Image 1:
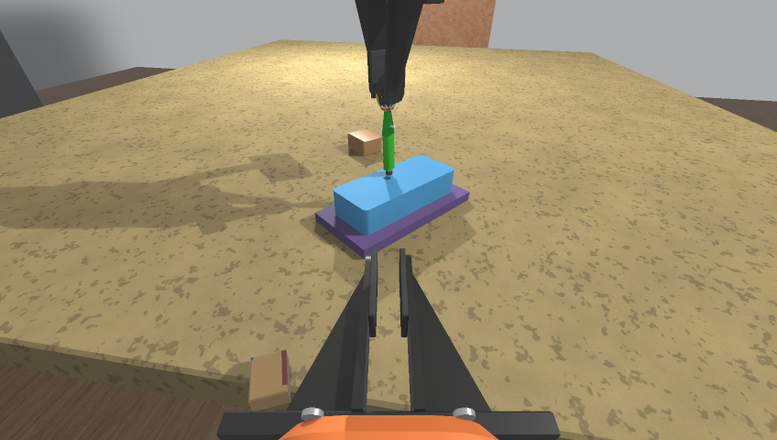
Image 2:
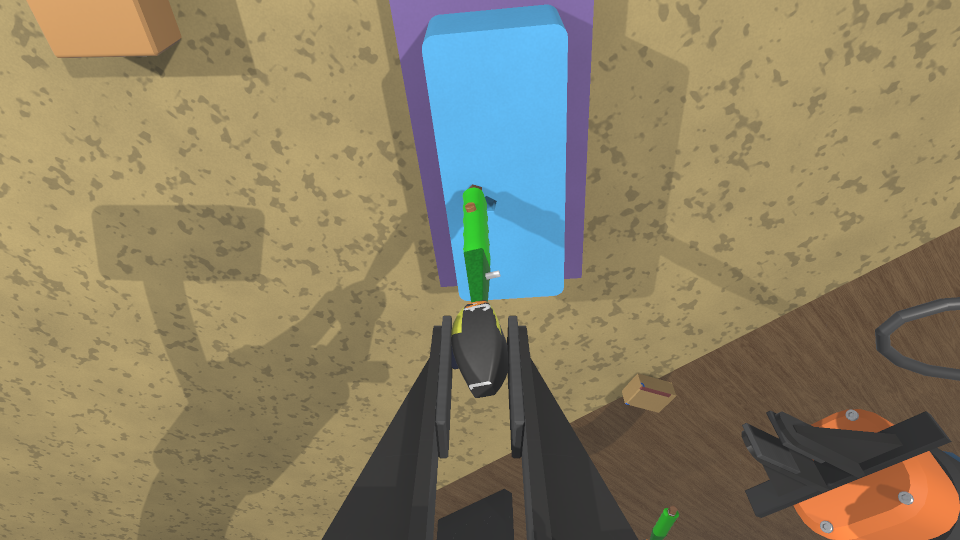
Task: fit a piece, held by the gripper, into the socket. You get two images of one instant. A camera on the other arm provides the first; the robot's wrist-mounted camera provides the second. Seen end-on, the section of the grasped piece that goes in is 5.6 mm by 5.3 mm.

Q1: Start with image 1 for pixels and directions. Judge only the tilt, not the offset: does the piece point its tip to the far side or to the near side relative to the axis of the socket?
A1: far side

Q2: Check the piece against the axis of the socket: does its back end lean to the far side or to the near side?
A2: near side
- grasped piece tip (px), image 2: (474,190)
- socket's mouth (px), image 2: (487,204)

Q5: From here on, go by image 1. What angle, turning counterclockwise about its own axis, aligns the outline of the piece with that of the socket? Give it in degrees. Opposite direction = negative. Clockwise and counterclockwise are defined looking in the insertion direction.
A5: -10.4

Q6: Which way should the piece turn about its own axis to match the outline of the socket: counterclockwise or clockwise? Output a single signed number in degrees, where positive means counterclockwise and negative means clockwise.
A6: -10.4
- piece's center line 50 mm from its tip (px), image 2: (478,299)
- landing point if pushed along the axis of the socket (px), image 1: (389,174)
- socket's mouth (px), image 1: (386,178)
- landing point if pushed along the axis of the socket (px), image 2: (474,190)
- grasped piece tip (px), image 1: (389,173)

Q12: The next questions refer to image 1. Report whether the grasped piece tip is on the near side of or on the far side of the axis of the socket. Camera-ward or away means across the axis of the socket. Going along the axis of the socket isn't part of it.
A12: far side

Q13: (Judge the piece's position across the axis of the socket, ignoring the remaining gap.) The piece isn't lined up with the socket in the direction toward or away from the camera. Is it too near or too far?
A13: Too far

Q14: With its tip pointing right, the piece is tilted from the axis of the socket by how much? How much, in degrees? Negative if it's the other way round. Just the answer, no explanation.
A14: 2.3
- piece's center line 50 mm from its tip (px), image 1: (387,114)
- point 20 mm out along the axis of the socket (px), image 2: (487,238)
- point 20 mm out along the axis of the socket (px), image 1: (387,155)
